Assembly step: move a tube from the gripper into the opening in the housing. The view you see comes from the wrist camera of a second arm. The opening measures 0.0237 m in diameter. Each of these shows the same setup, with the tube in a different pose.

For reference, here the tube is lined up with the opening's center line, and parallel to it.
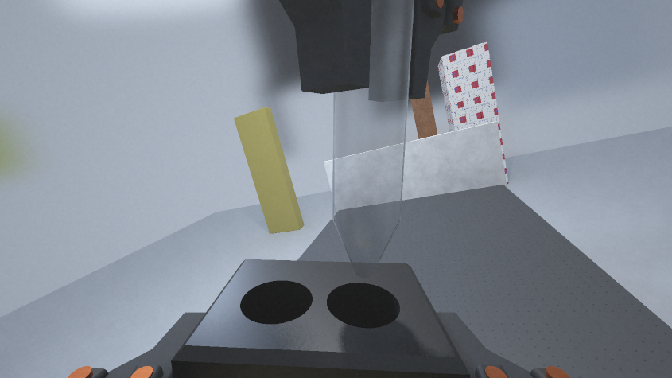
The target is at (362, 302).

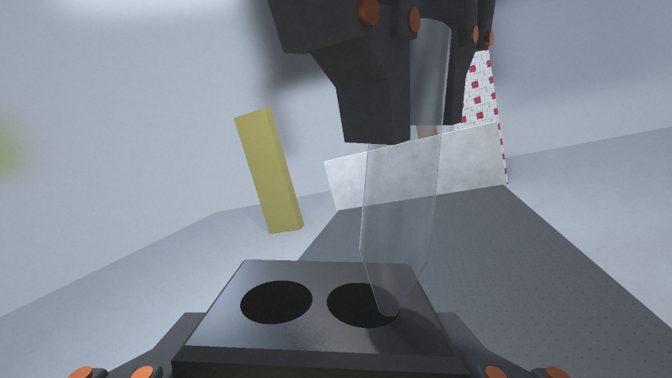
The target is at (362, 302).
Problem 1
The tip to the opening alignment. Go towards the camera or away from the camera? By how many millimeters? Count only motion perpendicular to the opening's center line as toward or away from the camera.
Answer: away, 4.0 mm
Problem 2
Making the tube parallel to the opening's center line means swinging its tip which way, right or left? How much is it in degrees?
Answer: right, 2.3°
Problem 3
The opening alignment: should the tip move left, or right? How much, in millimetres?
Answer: left, 7.9 mm
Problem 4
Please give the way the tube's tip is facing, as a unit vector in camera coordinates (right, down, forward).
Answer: [-0.08, 1.00, 0.05]
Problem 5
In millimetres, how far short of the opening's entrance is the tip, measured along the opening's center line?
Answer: 0.6 mm

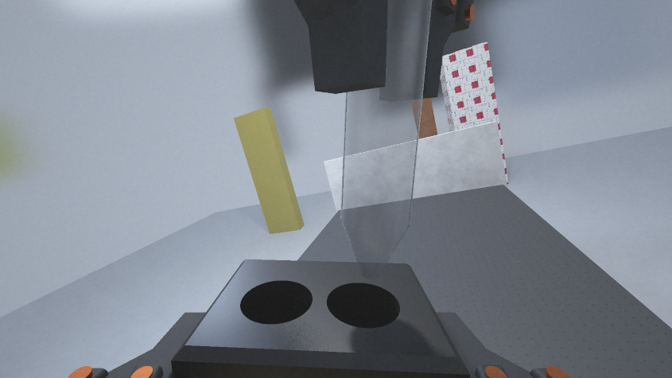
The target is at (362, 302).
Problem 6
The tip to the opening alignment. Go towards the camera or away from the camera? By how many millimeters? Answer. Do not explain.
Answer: away, 0.5 mm
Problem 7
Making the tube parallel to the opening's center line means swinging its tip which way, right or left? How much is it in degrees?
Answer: right, 1.4°
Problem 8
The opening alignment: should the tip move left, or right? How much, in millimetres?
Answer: left, 2.2 mm
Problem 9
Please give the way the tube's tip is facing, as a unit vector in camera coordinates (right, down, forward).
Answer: [-0.03, 0.98, 0.21]
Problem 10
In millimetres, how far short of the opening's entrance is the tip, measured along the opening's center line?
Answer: 10.3 mm

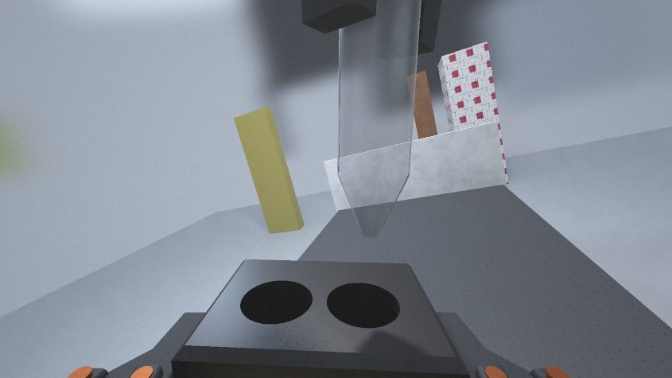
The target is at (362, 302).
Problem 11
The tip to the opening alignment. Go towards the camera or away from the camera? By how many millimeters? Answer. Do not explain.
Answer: away, 1.2 mm
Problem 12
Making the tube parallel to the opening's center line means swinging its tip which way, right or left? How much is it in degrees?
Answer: 0.0°
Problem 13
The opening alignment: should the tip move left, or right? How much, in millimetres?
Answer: left, 1.5 mm
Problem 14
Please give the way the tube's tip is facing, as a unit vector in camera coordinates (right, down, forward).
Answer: [0.00, 0.98, 0.20]
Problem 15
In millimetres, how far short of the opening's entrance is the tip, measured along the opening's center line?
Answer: 24.2 mm

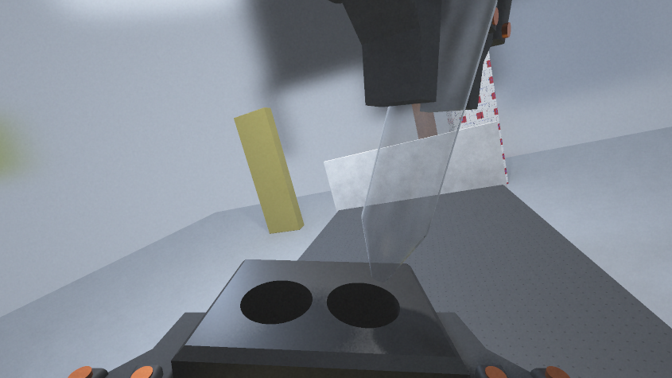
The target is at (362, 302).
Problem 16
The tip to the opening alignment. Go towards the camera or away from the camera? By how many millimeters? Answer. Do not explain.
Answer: towards, 2.2 mm
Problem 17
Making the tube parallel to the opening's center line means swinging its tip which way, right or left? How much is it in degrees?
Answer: right, 11.4°
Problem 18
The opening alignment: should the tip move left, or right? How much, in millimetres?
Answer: left, 4.9 mm
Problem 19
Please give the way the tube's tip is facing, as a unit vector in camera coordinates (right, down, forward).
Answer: [-0.20, 0.96, 0.19]
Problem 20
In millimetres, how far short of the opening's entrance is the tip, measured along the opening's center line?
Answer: 8.3 mm

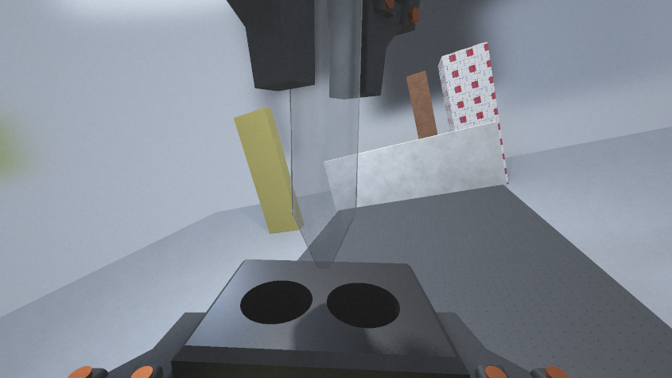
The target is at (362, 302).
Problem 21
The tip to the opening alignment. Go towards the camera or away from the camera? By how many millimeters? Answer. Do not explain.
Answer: towards, 2.3 mm
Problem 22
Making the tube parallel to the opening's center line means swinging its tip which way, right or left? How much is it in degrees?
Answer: 0.0°
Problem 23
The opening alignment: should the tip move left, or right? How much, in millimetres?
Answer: right, 13.0 mm
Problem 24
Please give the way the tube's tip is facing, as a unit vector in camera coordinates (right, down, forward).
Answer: [0.00, 0.98, 0.20]
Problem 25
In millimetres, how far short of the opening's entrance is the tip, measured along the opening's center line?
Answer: 11.5 mm

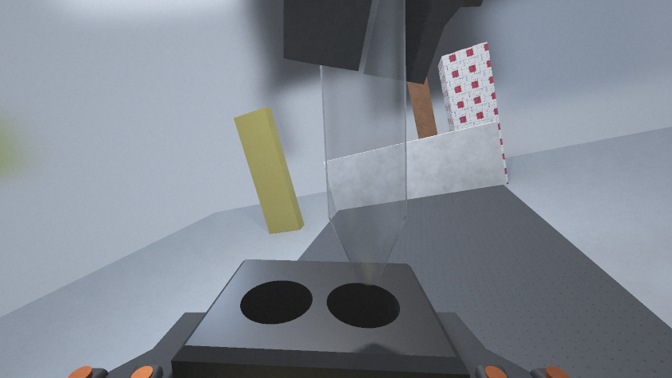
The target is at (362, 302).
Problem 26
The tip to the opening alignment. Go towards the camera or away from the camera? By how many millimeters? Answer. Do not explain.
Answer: away, 11.6 mm
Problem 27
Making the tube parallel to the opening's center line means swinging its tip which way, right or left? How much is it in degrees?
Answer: left, 3.8°
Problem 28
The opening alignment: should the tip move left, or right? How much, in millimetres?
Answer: left, 1.5 mm
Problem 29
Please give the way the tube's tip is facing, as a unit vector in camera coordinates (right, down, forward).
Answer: [0.05, 0.99, 0.14]
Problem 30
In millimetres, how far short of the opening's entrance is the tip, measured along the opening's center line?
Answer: 14.8 mm

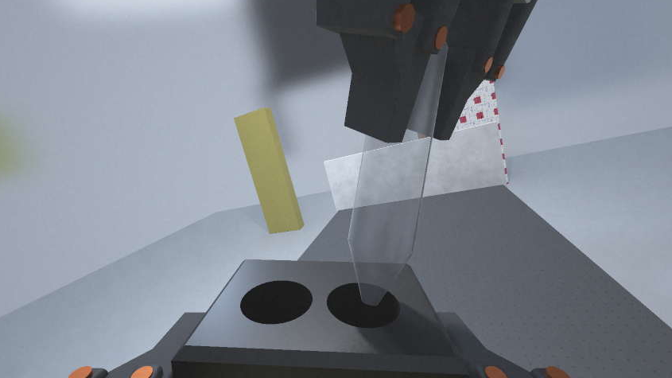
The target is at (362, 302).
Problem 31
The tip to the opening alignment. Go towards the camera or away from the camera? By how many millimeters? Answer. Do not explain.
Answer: away, 1.5 mm
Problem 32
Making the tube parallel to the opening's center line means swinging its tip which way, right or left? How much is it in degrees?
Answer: right, 7.4°
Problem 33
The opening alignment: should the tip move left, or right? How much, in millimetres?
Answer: left, 2.3 mm
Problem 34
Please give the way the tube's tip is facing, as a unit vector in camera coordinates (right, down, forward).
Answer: [-0.17, 0.99, 0.00]
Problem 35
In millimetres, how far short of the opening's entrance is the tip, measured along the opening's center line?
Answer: 1.5 mm
